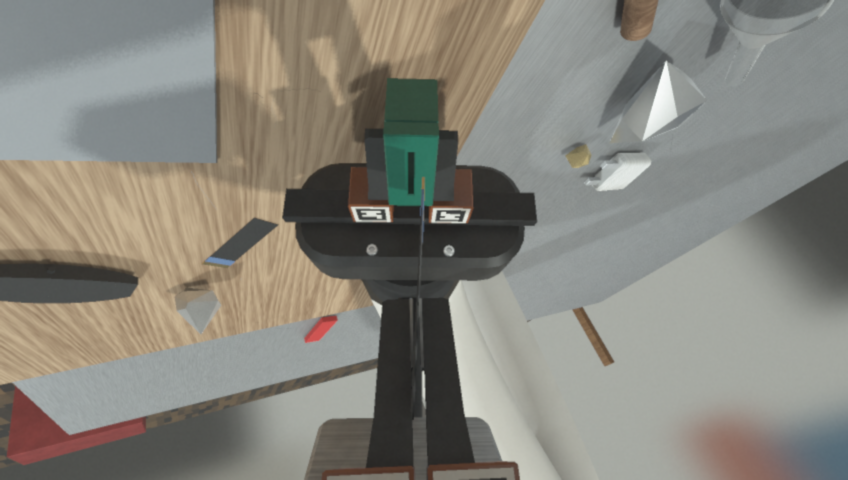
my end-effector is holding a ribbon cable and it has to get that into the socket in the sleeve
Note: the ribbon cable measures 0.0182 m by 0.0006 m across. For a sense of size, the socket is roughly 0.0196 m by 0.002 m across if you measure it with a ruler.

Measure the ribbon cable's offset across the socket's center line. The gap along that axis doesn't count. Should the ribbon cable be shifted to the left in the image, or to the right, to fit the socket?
It should be shifted to the left.
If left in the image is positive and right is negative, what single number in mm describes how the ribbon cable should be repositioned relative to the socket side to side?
+3.7 mm
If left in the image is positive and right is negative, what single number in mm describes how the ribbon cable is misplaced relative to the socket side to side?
-3.7 mm
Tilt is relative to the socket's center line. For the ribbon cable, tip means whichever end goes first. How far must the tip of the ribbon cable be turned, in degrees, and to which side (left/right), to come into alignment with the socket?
2 degrees, left
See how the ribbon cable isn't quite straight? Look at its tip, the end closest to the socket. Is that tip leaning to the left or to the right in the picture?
Right
